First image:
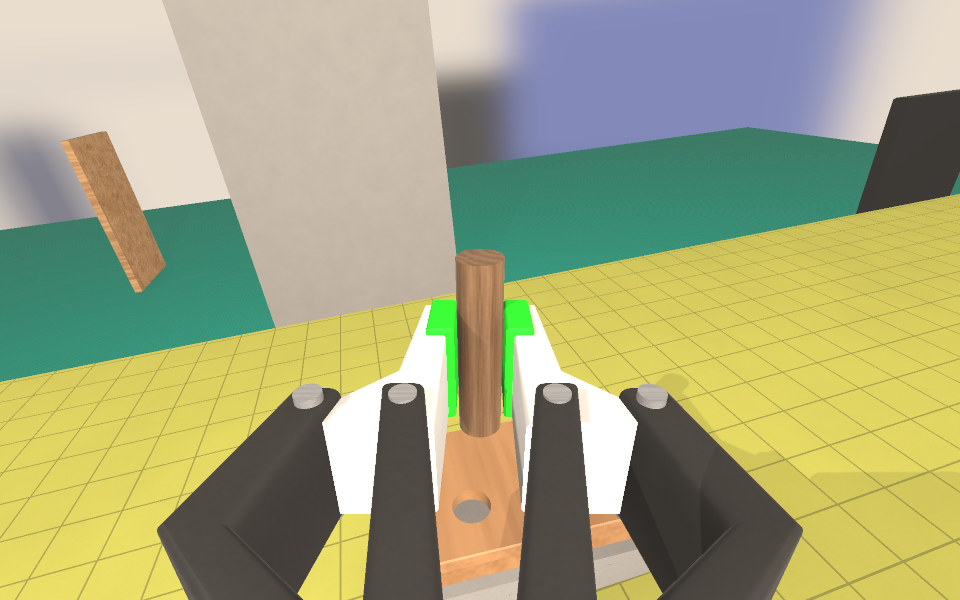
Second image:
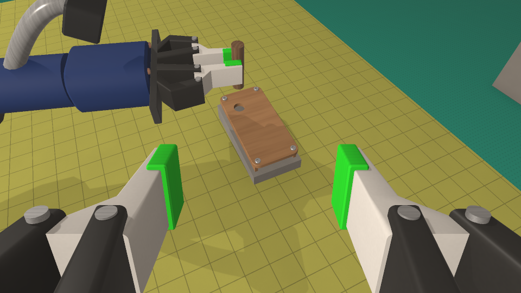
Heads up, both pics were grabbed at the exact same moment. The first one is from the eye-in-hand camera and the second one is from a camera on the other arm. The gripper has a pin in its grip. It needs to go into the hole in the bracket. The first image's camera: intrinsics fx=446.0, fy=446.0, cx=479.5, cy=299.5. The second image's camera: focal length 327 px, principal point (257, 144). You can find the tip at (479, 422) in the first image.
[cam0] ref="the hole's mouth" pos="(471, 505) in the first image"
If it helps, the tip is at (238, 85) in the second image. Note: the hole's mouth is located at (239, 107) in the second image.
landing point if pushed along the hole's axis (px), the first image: (479, 507)
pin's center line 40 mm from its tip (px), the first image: (479, 285)
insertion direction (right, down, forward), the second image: [-0.01, 0.60, 0.80]
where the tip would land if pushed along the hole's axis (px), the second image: (239, 109)
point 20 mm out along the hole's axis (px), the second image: (238, 93)
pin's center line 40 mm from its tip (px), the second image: (237, 51)
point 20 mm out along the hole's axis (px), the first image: (471, 457)
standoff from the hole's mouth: 0.0329 m

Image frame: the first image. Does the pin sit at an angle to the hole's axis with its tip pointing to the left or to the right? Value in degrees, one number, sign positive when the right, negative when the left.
0

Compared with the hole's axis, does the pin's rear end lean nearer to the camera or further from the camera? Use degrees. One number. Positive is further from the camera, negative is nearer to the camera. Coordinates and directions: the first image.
1
